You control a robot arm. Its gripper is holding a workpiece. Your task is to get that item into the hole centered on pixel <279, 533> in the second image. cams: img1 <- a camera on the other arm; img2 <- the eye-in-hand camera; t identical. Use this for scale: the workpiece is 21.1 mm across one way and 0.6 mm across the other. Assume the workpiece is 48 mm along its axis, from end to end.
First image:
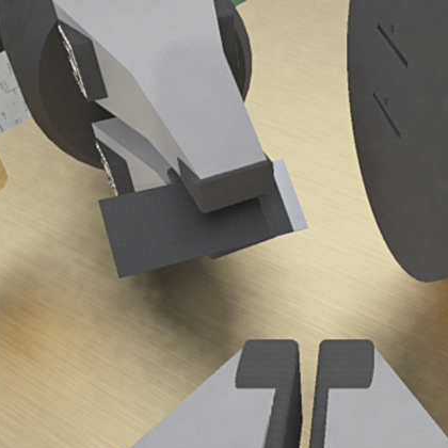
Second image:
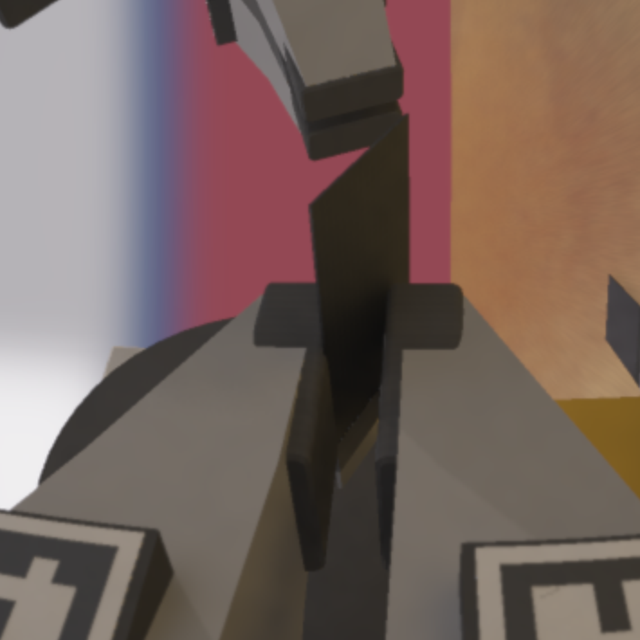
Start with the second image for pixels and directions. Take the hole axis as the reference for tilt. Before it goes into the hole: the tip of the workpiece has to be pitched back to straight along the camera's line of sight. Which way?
Away from the lens
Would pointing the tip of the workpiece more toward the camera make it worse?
Yes
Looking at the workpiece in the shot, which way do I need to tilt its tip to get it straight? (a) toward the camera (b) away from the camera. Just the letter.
b
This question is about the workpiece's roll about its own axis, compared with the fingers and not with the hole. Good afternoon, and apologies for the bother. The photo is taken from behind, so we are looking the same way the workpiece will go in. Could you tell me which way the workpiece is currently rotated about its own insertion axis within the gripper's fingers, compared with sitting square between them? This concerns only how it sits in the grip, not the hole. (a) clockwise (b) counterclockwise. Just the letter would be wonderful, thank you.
a
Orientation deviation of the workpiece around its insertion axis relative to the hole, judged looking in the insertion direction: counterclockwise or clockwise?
clockwise
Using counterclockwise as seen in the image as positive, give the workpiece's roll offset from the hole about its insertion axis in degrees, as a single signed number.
-26
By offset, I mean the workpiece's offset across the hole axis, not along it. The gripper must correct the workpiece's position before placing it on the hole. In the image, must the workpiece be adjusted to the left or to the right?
To the left
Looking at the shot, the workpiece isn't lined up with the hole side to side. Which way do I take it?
Left
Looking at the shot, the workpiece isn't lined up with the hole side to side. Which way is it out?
Right
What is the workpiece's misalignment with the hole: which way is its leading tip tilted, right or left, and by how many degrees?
Left, 2 degrees
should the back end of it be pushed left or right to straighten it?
left
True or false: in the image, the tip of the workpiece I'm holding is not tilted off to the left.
False
